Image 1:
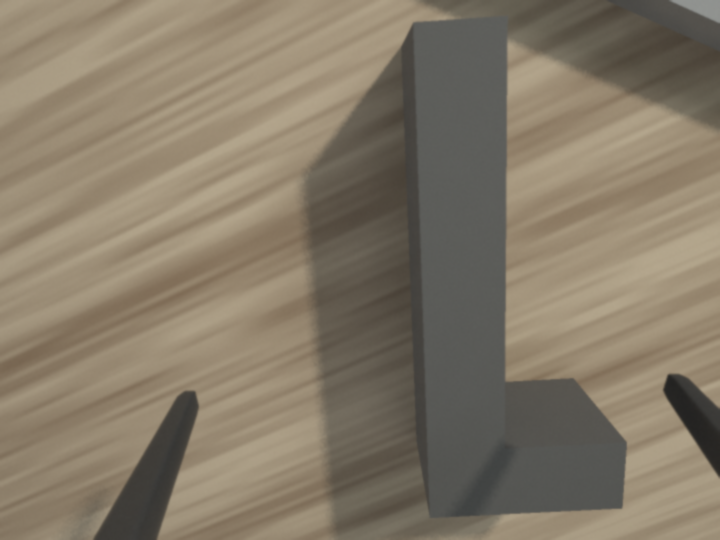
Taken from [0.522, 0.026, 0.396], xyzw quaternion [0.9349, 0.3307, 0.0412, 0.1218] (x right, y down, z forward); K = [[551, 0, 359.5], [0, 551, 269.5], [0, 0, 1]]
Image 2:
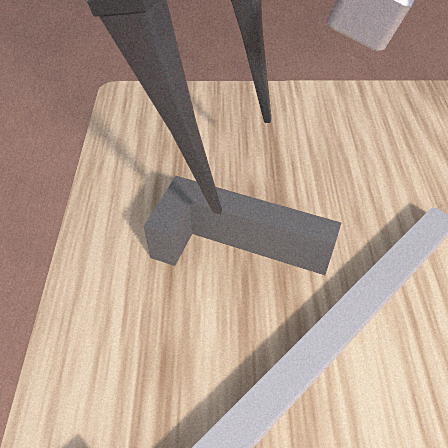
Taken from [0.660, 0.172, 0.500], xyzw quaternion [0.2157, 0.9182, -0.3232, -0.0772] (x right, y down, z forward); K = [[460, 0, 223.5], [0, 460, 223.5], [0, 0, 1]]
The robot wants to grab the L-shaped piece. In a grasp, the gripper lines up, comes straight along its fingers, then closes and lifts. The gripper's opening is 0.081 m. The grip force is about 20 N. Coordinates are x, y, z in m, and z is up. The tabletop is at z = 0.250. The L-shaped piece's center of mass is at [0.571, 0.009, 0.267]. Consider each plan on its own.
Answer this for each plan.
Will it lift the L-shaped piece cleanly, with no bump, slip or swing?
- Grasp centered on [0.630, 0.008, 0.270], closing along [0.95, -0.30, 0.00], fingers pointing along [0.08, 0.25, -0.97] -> No
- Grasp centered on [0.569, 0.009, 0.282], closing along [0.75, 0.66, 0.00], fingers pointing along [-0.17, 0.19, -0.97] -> Yes
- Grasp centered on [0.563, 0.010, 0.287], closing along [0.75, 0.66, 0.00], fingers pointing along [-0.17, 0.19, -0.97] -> No
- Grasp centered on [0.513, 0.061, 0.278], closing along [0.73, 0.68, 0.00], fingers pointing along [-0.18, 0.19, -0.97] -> No
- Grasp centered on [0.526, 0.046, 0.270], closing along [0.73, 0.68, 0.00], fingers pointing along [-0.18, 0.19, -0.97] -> Yes
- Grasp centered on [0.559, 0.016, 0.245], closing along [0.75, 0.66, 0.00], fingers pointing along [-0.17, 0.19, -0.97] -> No
